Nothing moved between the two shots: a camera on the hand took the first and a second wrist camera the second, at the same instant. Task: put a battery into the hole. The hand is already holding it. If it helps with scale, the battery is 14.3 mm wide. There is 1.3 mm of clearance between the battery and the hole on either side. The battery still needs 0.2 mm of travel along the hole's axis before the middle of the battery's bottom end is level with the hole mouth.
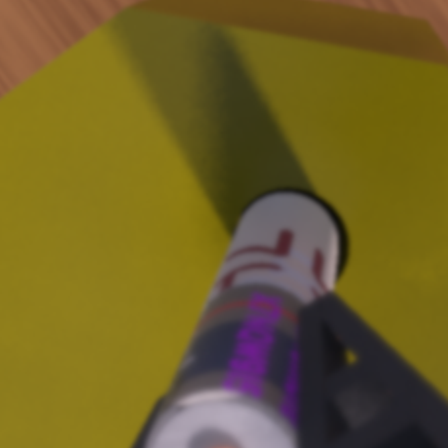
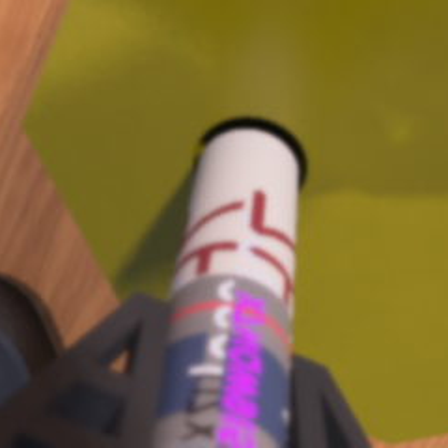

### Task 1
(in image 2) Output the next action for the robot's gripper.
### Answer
It's lined up and straight, so guide it straight in.
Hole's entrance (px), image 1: (290, 244)
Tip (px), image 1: (287, 241)
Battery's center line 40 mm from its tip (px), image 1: (243, 404)
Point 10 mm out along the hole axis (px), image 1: (283, 274)
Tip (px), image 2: (248, 170)
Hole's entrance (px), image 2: (249, 165)
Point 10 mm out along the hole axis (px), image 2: (244, 209)
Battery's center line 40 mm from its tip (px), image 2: (217, 405)
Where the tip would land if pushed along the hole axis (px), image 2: (248, 169)
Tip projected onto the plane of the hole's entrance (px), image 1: (287, 240)
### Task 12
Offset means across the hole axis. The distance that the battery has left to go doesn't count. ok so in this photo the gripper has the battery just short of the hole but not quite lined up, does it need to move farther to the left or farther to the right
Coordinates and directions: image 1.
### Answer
farther to the right
